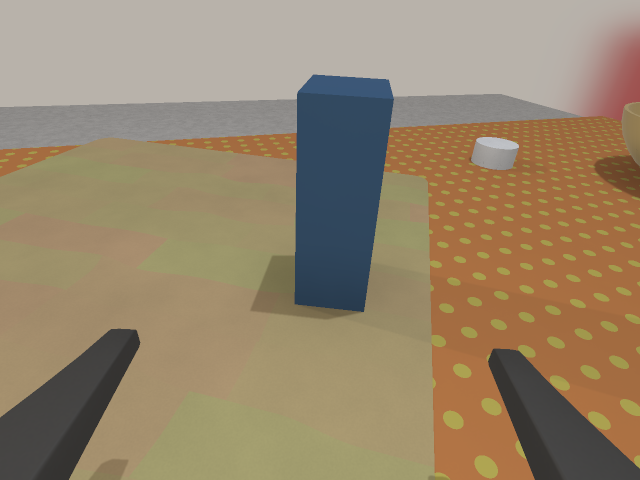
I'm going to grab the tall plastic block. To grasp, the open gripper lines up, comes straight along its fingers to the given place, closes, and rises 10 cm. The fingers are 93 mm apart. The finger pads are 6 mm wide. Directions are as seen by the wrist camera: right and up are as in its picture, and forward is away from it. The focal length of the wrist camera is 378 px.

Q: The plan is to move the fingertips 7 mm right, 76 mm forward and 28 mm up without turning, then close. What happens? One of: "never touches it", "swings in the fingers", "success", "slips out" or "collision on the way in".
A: success

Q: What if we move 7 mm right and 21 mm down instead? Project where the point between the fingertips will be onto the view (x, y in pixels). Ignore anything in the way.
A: (340, 425)
